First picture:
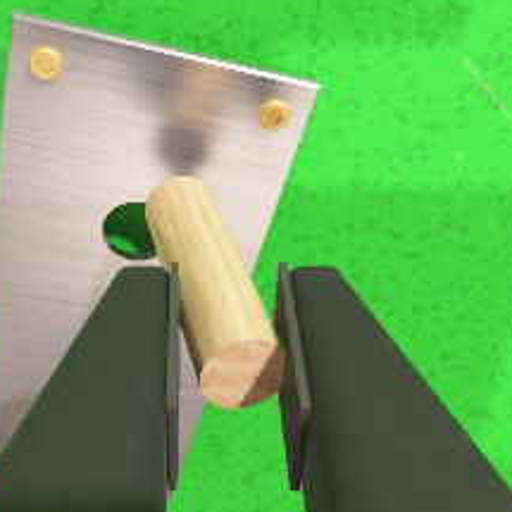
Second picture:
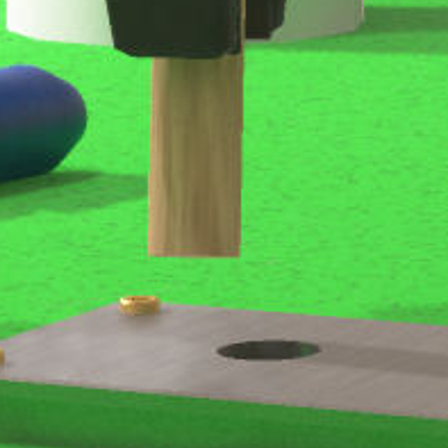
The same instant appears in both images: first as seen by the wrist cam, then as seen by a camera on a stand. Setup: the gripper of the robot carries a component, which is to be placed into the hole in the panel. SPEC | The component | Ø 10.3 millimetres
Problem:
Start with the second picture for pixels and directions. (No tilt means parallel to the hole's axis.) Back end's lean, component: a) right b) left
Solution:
a

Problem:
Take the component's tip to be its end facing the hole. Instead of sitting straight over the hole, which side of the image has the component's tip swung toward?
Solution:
Left

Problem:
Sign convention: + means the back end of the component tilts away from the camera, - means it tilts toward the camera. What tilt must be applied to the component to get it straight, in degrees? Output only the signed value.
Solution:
-11.7

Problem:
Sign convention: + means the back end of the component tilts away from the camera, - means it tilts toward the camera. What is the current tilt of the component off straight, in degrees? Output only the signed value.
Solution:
+11.7

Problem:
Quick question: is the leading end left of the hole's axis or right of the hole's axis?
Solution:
left

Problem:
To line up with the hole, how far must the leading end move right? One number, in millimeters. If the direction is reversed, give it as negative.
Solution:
8.0

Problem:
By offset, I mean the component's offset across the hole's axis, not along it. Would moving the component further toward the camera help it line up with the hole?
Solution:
Yes

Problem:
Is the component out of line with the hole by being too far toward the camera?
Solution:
No

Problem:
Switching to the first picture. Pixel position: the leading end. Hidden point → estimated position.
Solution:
(179, 207)

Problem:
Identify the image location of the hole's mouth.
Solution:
(137, 232)

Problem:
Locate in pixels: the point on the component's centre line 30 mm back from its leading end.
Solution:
(229, 336)

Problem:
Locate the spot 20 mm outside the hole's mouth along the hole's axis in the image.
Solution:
(130, 309)

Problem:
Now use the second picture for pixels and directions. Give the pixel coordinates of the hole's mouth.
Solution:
(268, 350)

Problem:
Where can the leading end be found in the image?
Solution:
(194, 256)

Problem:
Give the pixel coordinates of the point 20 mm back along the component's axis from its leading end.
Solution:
(197, 78)

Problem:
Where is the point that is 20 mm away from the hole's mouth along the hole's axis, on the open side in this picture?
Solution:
(265, 171)

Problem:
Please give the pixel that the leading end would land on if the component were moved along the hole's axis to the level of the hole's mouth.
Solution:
(195, 335)

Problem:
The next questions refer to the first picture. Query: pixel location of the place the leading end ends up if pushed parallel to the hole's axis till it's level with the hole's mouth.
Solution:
(180, 176)
